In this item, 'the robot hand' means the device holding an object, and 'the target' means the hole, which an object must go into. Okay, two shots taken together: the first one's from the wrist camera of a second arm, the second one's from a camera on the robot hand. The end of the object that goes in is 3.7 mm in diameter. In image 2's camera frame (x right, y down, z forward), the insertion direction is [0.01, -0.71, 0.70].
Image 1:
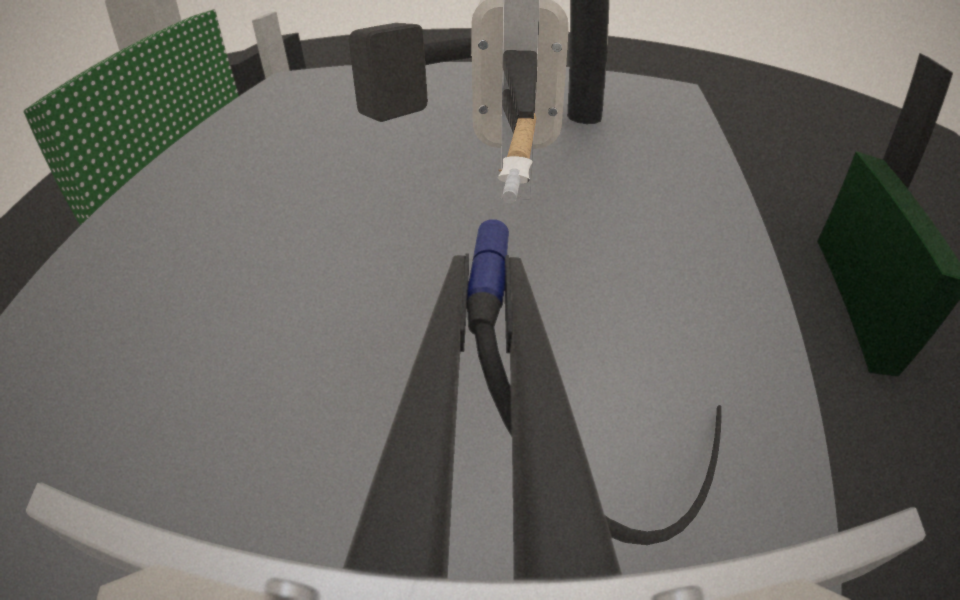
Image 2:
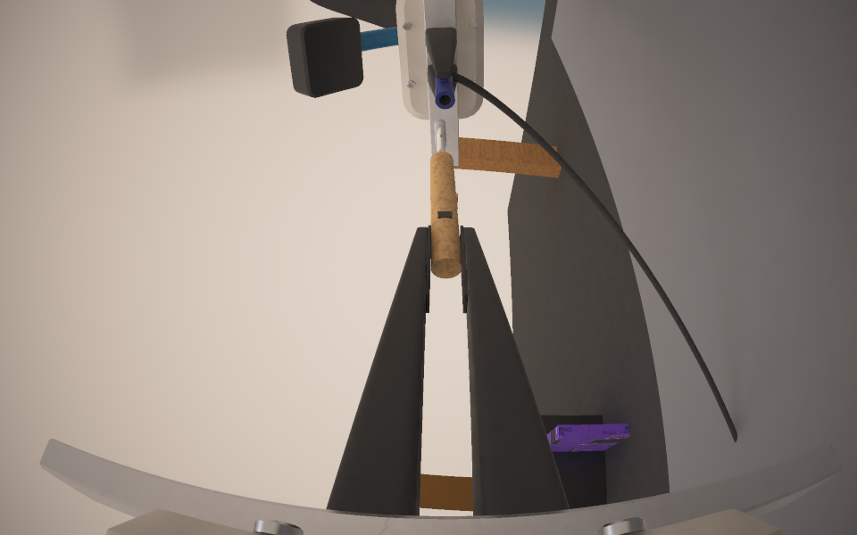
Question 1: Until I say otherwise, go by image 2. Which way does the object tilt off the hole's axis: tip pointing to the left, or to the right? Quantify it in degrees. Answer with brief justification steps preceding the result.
Tip at (439, 123)
50 mm back along its center line: (444, 223)
If it were straight, that would be at (442, 213)
The difference has a component of 2.0 px to the right
At about 4.2 px/mm, that's 2.0 / 4.2 = 0.5 mm
Its rear end leans asin(0.5 / 50) = 1° that way, so its tip points to the left
=> left, 1°
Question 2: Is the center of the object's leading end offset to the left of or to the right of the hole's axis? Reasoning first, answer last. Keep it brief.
Tip at (439, 123), hole at (445, 100)
Gap along the axis ≈ 13.4 mm
Pushed straight in, it lands at (439, 107)
Its miss has a component of 6.1 px to the left
Scale that way ≈ 2.77 px/mm
Offset = 6.1 / 2.77 = 2.2 mm
=> left
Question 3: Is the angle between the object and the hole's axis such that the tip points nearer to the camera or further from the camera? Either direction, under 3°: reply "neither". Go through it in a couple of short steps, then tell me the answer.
Tip at (439, 123)
50 mm back along its center line: (444, 223)
If it were straight, that would be at (442, 213)
The difference has a component of 10.8 px further from the camera
At about 3.28 px/mm, that's 10.8 / 3.28 = 3.3 mm
Its rear end leans asin(3.3 / 50) = 4° that way, so its tip points nearer to the camera
=> nearer
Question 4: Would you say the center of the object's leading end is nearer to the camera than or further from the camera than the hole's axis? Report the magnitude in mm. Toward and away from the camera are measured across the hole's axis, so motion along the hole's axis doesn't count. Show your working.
Image 2: tip at (439, 123), hole at (445, 100)
Image 1: tip at (509, 197), hole at (493, 232)
Let g be the gap along the axis, d the offset away from image 2's camera, and s the offset to the right in image 2
s ≈ -2.2 mm
In image 2 it looks 7.7 mm out along the axis: 0.37 g + 0.93 d + 0.02 s = 7.7
In image 1 it looks 9.4 mm out along the axis: 0.56 g + 0.04 d - 0.83 s = 9.4
Solving: g = 13.3 mm, d = 3.0 mm
=> further, 3.0 mm
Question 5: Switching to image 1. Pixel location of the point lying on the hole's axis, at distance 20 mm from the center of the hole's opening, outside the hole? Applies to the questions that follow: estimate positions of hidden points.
(498, 191)
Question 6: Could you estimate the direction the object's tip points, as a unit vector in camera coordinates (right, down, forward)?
[-0.16, 0.65, -0.74]
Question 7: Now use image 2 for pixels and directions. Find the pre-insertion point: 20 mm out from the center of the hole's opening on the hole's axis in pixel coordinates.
(446, 123)
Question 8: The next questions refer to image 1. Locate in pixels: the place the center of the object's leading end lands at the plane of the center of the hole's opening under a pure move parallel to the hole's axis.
(506, 225)
